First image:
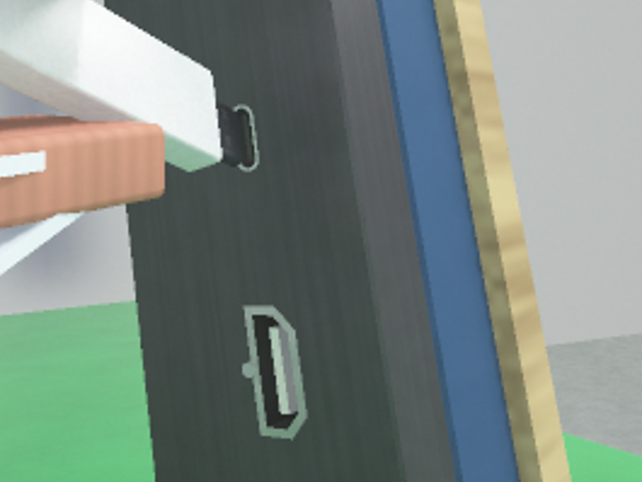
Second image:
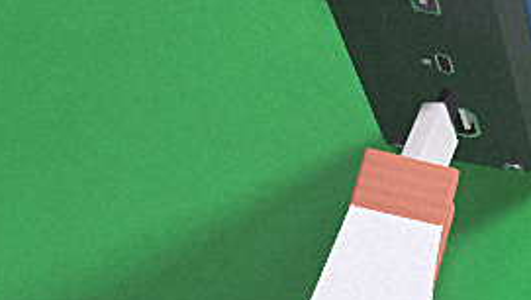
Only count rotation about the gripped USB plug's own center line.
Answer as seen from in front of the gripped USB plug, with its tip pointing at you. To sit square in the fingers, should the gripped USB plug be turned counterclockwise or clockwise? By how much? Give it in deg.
24° counterclockwise
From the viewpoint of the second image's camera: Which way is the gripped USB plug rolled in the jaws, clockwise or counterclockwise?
counterclockwise
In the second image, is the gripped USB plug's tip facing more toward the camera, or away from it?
away
